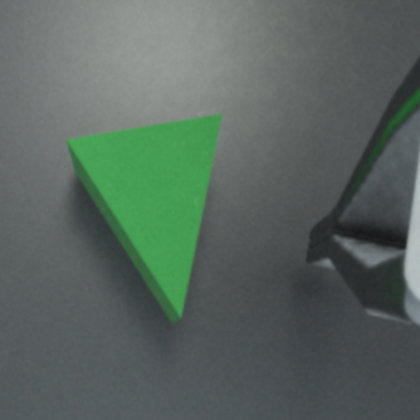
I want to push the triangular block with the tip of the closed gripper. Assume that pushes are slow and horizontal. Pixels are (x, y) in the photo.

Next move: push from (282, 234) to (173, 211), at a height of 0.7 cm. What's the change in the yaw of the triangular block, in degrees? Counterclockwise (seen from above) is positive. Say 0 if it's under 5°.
0
